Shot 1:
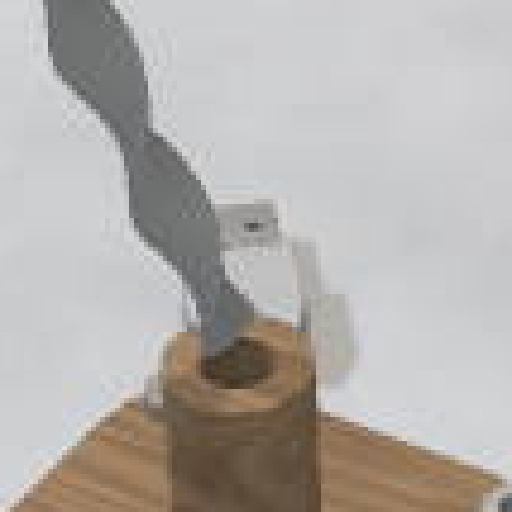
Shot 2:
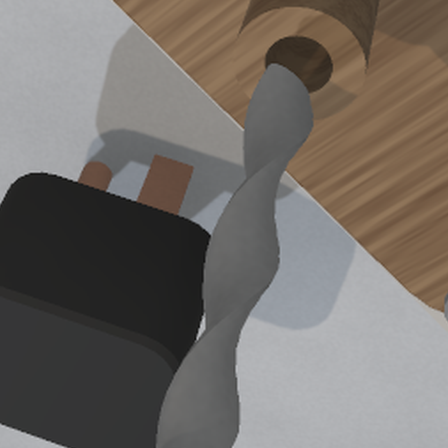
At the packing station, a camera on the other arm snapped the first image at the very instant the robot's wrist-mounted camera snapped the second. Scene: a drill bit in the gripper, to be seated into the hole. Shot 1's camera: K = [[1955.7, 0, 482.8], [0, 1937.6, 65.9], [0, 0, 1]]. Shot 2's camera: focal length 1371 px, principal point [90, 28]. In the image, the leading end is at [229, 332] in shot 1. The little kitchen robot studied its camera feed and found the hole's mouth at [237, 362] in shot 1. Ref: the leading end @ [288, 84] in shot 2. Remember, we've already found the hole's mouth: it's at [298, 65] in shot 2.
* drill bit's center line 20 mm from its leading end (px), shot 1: [131, 129]
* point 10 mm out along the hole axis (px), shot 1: [231, 259]
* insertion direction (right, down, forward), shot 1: [-0.02, 0.85, 0.52]
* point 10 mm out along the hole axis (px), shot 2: [282, 126]
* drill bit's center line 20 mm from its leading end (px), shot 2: [239, 271]
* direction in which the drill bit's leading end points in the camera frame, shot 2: [0.29, -0.72, 0.64]
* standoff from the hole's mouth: 2.8 mm
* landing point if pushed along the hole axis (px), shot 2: [293, 68]
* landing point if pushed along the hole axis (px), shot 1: [231, 359]
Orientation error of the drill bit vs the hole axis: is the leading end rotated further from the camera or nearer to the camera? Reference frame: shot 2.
nearer
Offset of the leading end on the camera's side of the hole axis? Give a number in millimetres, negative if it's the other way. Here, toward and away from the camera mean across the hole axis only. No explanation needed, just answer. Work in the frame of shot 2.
-0.5
